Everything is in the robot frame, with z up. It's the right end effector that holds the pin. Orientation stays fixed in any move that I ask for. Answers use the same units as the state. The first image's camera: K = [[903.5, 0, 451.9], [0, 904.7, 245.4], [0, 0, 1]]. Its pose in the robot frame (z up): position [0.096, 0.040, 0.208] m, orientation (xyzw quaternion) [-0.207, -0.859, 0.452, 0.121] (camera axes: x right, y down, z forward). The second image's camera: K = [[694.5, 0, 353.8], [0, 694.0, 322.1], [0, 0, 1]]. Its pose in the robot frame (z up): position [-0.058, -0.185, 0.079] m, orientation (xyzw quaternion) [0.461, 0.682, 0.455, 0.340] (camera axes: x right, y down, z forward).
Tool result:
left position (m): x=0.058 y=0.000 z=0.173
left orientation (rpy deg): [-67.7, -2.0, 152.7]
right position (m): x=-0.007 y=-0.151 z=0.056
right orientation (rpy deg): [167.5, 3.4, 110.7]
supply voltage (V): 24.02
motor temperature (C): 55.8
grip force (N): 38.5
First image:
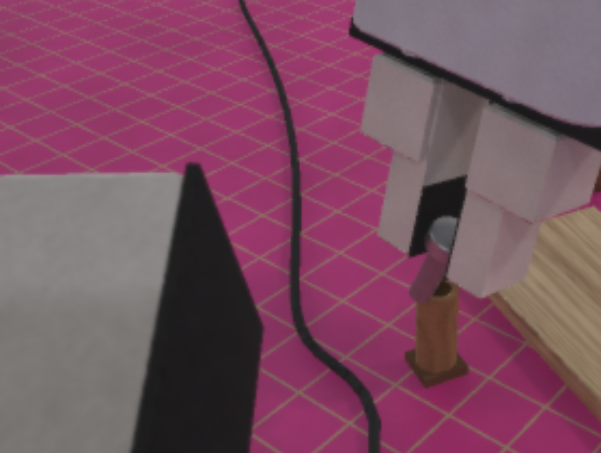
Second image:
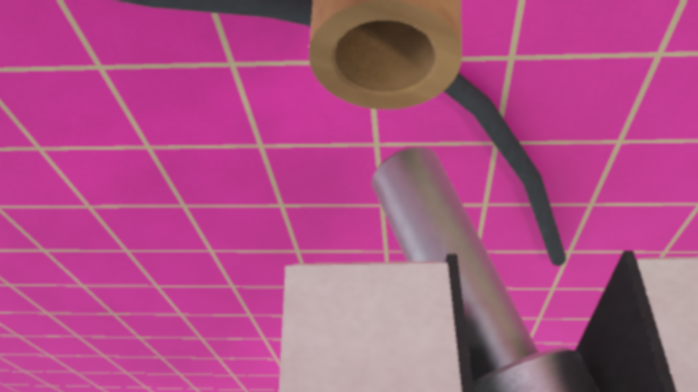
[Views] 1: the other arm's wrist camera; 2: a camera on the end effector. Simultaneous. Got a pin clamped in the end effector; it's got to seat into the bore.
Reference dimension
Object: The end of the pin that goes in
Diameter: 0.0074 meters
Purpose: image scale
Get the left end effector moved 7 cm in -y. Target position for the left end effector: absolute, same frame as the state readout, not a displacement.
x=0.058 y=-0.070 z=0.173

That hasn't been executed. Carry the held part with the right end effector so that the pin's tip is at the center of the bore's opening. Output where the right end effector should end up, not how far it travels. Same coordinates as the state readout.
x=-0.016 y=-0.157 z=0.052

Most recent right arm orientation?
[167.5, 3.4, 110.7]
